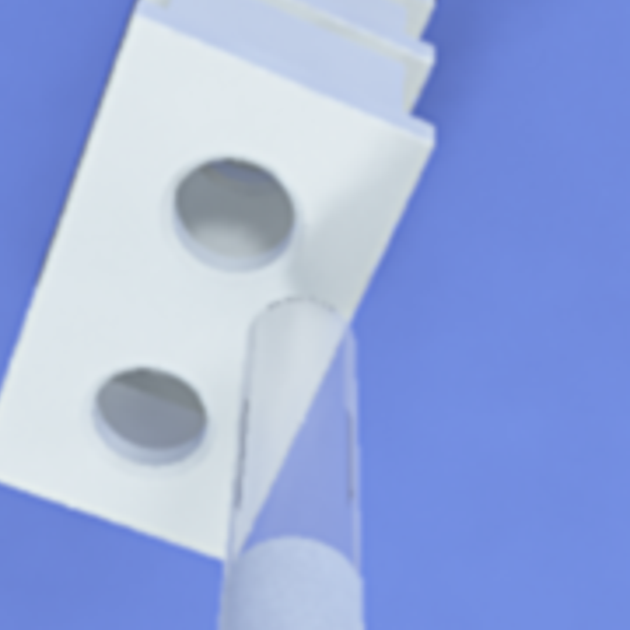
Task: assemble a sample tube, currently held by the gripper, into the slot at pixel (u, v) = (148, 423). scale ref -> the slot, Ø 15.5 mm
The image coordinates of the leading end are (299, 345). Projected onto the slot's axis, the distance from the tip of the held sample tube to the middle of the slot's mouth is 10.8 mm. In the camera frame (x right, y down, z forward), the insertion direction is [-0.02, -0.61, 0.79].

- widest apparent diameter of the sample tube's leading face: 100 px
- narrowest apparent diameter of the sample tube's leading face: 89 px
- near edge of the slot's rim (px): (156, 374)
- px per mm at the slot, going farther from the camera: 6.3
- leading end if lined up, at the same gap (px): (138, 467)
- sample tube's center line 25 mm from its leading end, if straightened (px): (286, 456)
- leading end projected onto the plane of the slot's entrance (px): (304, 303)
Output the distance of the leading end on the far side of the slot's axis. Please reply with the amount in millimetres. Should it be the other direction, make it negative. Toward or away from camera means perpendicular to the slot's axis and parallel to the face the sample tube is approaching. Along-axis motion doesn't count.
-22
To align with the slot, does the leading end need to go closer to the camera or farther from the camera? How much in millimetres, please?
22 mm farther
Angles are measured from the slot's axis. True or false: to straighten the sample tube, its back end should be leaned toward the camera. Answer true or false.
false
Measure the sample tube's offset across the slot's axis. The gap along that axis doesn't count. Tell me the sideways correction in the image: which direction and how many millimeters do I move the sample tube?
Left, 17 mm
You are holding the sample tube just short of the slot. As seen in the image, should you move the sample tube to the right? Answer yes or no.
No
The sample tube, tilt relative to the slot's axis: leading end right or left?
left
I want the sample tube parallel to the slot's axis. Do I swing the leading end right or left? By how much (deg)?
2.0° right
